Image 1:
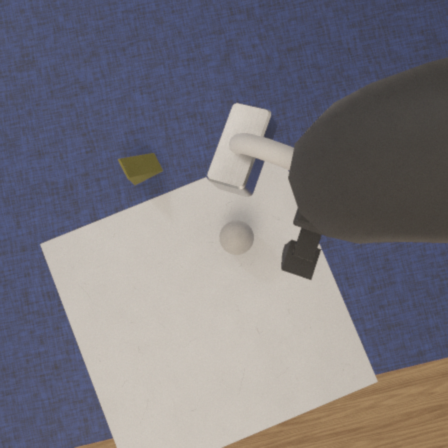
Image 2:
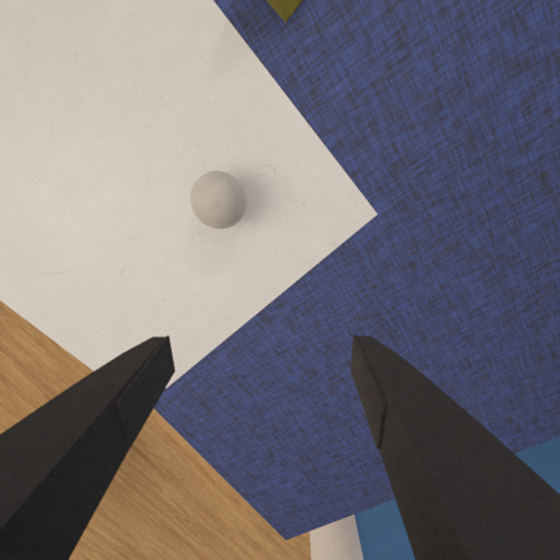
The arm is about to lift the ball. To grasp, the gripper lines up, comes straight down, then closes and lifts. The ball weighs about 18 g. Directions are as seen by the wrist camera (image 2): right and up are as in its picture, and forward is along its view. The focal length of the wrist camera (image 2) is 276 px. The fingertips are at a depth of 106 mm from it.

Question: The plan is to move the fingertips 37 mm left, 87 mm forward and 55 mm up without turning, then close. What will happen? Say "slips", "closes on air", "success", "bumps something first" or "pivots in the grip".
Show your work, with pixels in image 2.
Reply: Open fingertips: [167, 242] and [265, 241]
Their height above the table: 26 mm
Way in: clear.
Between the pads: nothing. They close 1 mm to the side of it.
Answer: closes on air

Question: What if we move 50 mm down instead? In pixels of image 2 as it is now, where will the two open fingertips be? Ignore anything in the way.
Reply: [172, 482] and [351, 483]

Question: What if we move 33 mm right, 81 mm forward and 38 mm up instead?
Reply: [266, 266] and [368, 265]

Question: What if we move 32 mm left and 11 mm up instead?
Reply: [89, 325] and [266, 324]

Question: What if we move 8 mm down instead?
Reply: [172, 375] and [351, 375]

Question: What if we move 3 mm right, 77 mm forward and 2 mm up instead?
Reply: [222, 319] and [326, 318]

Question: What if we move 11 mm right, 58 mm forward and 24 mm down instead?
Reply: [229, 367] and [345, 367]
